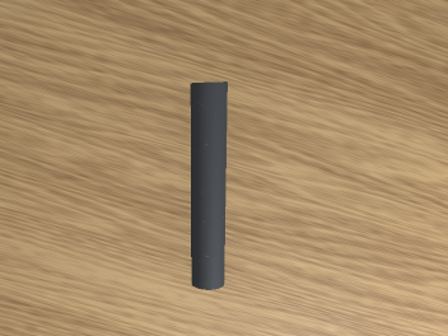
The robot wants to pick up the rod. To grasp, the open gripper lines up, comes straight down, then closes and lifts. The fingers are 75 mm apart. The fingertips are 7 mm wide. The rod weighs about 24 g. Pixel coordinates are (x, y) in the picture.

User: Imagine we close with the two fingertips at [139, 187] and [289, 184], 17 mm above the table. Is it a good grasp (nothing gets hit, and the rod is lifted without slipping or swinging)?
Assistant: No
